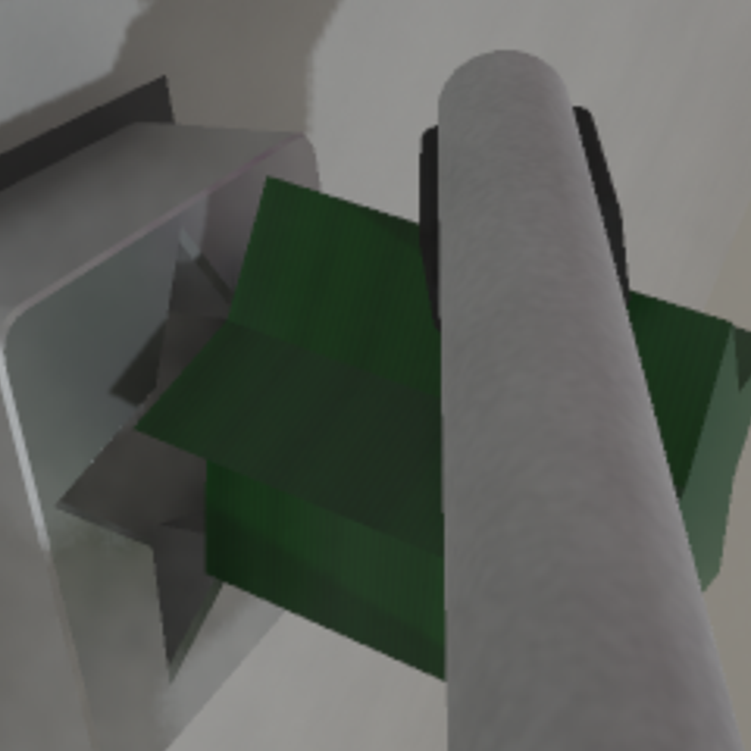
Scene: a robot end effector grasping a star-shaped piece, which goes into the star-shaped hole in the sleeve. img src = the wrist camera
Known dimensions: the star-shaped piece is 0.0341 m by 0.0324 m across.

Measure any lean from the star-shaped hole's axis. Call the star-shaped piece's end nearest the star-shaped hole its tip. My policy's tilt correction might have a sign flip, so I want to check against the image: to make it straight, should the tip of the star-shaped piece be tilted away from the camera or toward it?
The tip should be tilted away from the camera.

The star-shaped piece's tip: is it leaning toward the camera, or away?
toward

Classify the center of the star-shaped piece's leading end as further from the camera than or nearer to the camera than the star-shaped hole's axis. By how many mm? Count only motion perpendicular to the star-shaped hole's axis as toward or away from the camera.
0.2 mm further

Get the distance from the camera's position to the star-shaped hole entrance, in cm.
11.7 cm

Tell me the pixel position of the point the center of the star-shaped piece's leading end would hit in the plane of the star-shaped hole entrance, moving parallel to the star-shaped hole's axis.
(240, 357)

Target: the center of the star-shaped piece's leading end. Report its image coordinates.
(274, 363)

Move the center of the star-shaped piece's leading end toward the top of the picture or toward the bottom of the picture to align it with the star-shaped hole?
Down

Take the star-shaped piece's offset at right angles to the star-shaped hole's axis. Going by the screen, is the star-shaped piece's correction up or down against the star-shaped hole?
The correction is down on the screen.

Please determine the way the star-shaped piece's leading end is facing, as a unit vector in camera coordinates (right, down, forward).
[-0.90, -0.26, 0.36]

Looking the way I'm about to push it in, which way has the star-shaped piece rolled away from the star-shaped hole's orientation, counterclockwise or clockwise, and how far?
Counterclockwise, 4°.

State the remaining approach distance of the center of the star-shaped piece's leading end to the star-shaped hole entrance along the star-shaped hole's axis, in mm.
3.4 mm

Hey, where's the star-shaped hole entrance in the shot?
(221, 441)

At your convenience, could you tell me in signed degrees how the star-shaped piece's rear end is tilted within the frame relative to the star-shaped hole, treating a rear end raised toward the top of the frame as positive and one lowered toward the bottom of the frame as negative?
-10°

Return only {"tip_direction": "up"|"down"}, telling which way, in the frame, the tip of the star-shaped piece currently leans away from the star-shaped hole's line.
{"tip_direction": "up"}
